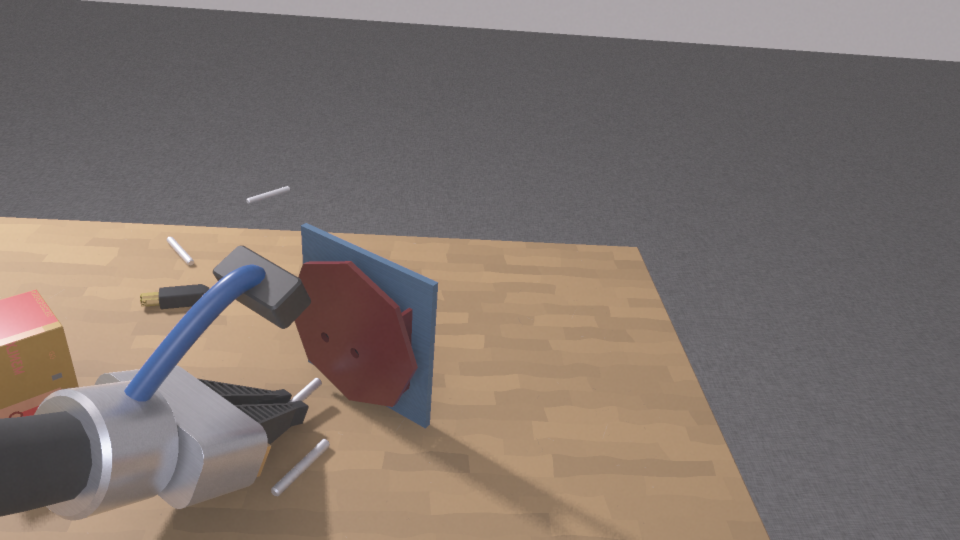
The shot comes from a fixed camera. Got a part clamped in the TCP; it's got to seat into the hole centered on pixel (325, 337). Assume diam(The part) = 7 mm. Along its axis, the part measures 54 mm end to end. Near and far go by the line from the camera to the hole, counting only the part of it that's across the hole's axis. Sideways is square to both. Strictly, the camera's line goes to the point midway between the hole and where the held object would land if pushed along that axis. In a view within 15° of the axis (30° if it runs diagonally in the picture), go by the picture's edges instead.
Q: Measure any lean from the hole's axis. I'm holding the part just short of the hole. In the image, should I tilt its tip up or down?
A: Down

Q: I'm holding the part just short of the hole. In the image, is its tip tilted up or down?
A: Up

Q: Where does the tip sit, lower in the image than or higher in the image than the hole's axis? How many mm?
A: lower, 24.6 mm

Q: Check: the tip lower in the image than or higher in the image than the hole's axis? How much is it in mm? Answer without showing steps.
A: lower, 24.6 mm

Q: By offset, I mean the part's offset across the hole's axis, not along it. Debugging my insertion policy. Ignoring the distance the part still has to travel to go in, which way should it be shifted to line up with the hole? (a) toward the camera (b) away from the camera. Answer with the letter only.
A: a

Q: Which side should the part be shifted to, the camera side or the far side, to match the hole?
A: The camera side, 26.2 mm.

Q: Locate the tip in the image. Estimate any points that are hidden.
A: (319, 380)

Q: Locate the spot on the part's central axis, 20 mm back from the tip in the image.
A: (300, 397)

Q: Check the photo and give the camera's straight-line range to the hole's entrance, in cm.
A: 55.9 cm

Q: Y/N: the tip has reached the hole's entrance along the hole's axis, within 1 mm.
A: no

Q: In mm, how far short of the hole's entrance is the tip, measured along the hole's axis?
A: 8.0 mm

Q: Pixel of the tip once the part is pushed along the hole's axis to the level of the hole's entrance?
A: (326, 375)
